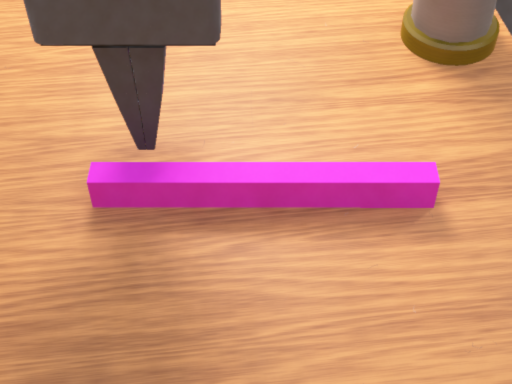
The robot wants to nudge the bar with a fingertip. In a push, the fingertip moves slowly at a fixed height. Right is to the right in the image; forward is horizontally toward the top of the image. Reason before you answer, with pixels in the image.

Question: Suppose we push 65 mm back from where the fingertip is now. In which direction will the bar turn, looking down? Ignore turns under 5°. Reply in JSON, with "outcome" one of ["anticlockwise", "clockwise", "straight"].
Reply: Center of mass: (263, 184)
Path: (147, 146) to (138, 207)
Looking along the push, its line passes 92 mm right of the center of mass.
Pushing on the right turns it counterclockwise.
Answer: {"outcome": "anticlockwise"}
